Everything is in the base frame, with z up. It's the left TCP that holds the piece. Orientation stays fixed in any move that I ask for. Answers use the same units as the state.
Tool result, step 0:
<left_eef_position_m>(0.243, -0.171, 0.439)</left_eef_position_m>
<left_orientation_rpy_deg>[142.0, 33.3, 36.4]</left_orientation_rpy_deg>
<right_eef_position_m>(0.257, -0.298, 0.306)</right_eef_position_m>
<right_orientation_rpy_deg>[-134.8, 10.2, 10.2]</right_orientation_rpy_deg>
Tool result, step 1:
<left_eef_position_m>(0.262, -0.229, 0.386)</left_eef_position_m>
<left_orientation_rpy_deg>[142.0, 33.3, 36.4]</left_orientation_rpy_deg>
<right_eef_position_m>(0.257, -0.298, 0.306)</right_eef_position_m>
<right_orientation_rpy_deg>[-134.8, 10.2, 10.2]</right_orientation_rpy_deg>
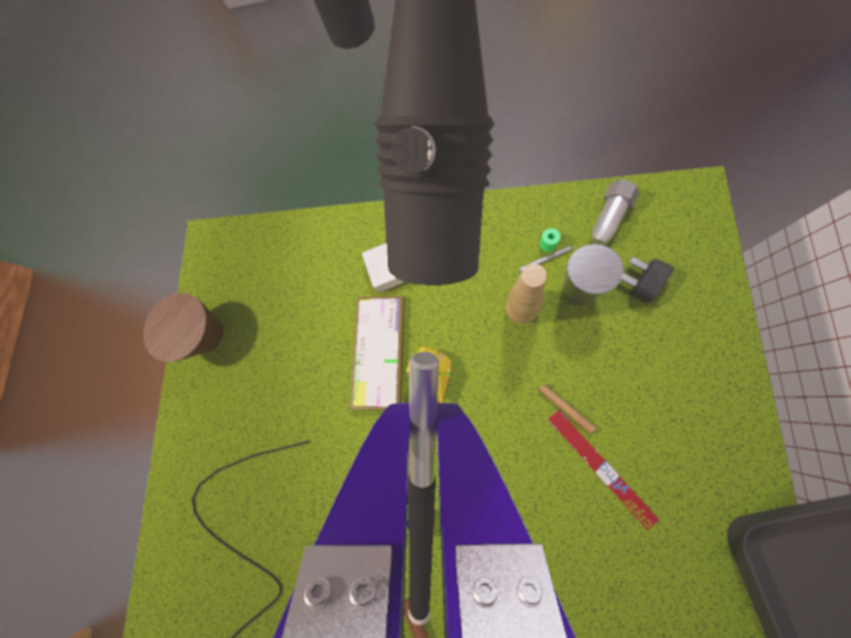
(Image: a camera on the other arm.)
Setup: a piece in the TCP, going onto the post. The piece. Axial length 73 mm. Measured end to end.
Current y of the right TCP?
-0.298 m
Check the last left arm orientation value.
[142.0, 33.3, 36.4]
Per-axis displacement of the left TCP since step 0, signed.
(0.019, -0.058, -0.053)
